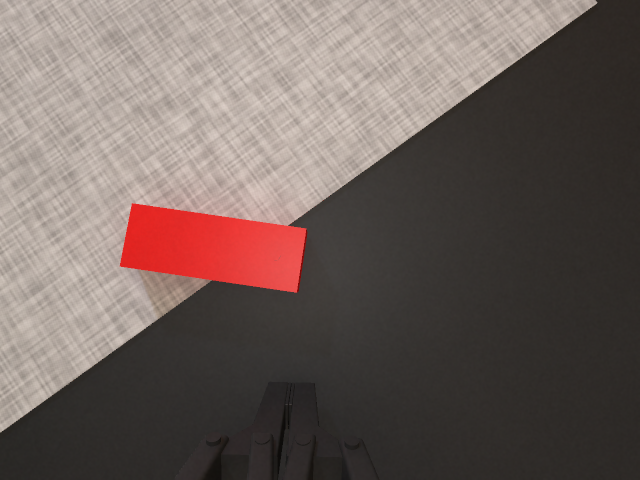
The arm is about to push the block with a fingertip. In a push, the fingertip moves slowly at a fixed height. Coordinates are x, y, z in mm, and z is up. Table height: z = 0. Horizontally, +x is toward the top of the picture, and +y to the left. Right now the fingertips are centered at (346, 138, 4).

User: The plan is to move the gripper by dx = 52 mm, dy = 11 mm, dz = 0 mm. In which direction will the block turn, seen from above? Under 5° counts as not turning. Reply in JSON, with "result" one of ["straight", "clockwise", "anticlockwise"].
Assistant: {"result": "anticlockwise"}

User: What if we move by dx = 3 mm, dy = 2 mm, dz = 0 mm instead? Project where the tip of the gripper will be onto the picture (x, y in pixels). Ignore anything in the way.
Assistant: (286, 385)

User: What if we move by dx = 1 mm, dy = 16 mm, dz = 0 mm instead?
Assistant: (252, 390)
